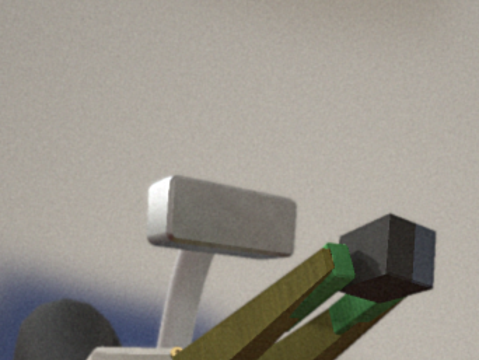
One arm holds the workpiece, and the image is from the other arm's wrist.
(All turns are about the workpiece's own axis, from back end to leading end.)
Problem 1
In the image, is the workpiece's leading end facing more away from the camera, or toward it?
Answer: toward
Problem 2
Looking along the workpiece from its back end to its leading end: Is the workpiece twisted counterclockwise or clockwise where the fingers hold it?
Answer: counterclockwise
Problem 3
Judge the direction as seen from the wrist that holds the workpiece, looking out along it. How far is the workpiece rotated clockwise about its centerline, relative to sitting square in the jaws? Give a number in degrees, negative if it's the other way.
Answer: -9
